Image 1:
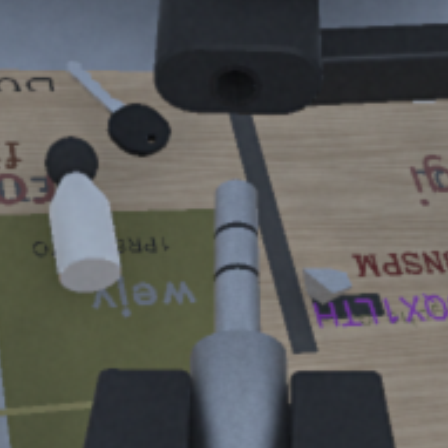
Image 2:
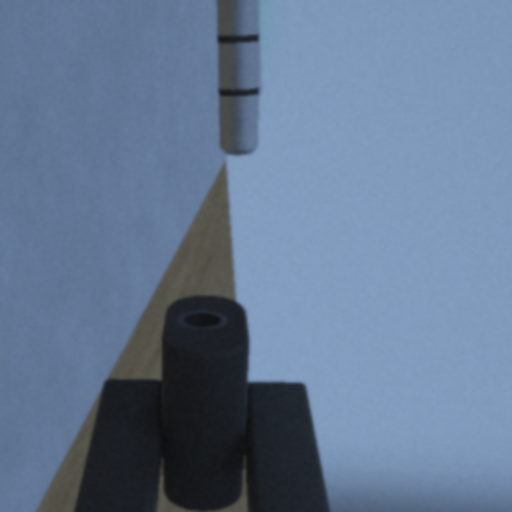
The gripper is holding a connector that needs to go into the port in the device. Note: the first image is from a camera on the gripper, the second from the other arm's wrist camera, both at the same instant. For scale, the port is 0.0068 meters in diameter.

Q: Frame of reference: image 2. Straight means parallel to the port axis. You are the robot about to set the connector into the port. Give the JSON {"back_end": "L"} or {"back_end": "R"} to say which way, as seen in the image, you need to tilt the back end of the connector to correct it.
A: {"back_end": "R"}
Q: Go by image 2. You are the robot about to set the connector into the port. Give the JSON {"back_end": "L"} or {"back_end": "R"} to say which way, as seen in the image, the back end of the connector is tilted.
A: {"back_end": "L"}
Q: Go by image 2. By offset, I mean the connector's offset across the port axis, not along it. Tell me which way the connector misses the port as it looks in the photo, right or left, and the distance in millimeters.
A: Right, 6 millimeters
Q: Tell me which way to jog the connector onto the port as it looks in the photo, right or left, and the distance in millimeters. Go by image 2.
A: Left, 6 millimeters
